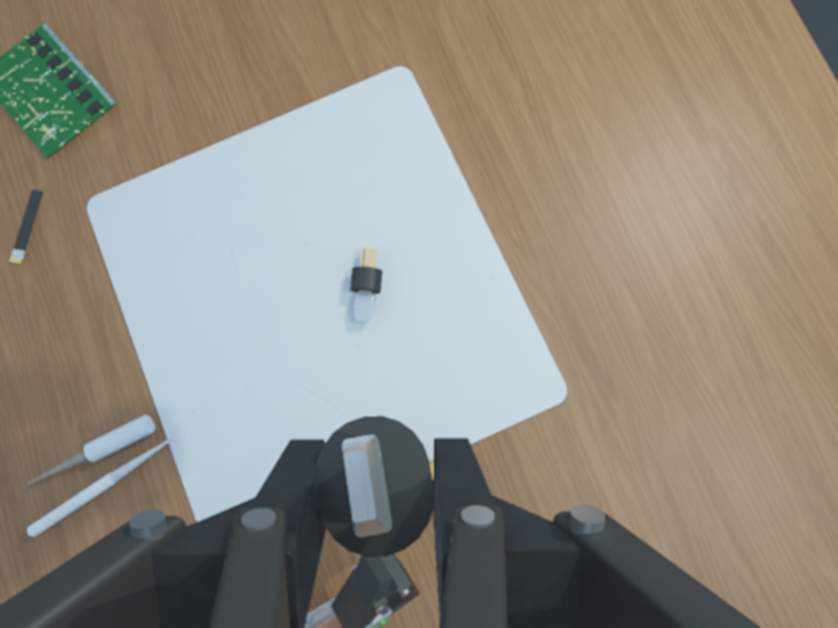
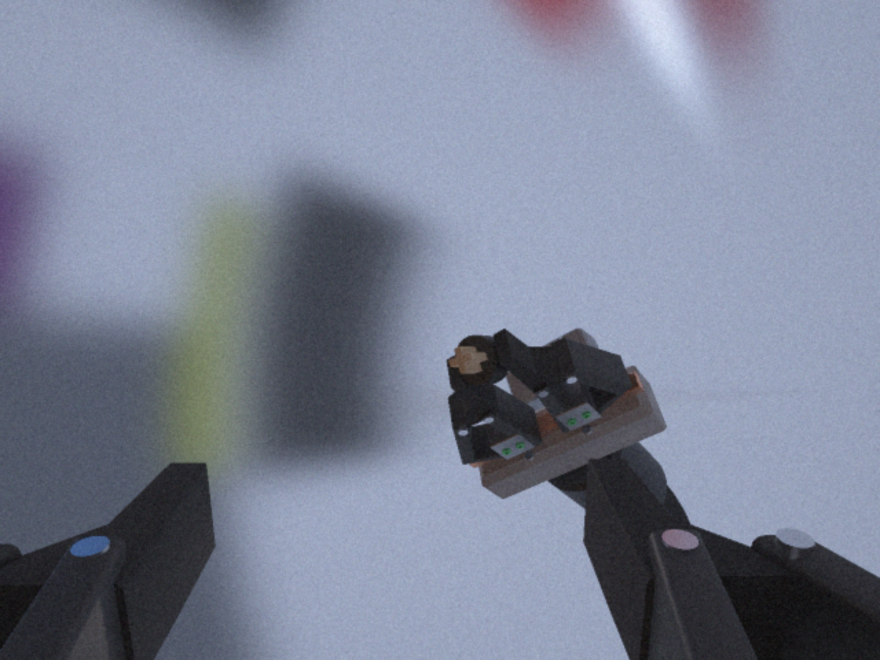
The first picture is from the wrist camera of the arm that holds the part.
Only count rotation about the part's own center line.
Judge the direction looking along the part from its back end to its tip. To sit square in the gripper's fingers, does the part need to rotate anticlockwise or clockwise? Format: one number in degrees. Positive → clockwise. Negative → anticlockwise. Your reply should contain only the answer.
+9
